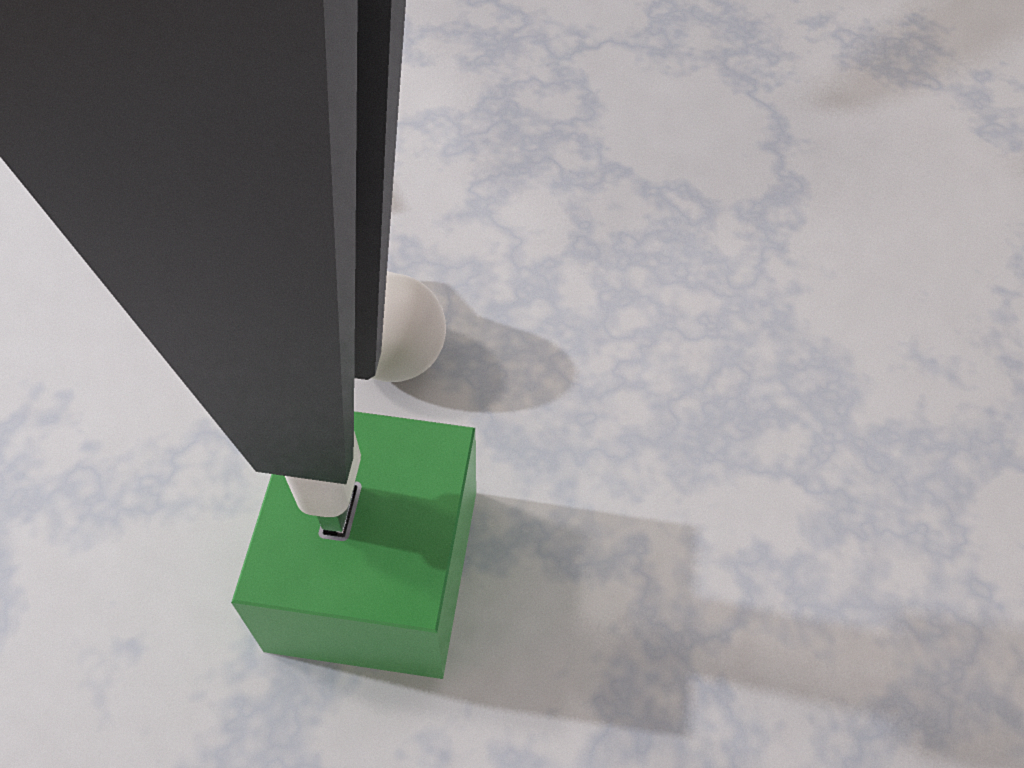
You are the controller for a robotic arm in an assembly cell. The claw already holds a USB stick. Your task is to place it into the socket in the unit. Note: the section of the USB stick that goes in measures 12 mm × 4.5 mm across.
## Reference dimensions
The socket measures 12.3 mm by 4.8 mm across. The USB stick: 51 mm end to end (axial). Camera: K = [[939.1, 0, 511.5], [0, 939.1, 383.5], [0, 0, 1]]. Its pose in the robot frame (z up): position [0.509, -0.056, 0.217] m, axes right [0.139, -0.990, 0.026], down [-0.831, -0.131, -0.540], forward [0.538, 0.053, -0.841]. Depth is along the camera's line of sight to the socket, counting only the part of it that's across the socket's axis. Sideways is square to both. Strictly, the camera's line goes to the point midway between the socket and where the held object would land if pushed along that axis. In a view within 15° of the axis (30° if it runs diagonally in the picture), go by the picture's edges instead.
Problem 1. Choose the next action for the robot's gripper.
It's lined up and straight, so push it straight in.
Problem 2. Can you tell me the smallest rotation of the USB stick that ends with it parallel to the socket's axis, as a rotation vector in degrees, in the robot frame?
[1, 0, 0]
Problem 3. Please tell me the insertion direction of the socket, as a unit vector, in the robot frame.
[0.00, 0.00, -1.00]
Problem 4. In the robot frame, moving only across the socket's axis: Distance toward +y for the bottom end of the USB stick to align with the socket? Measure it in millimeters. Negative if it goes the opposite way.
0.0
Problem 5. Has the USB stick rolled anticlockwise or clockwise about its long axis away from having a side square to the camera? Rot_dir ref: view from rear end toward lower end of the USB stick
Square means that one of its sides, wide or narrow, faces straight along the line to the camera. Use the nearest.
clockwise
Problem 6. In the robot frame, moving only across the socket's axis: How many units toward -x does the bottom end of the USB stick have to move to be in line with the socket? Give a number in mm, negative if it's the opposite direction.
0.0
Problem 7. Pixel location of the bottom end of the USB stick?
(339, 505)
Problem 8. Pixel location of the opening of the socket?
(340, 509)
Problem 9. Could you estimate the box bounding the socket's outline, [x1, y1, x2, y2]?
[322, 482, 358, 537]
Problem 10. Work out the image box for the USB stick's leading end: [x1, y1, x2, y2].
[321, 478, 355, 532]
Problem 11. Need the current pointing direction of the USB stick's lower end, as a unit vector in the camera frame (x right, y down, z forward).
[0.00, 0.54, 0.84]
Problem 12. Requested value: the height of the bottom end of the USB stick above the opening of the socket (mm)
2.2
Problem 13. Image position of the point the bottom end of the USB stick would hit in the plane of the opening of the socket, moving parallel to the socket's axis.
(340, 509)
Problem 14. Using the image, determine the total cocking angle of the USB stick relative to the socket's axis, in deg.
1
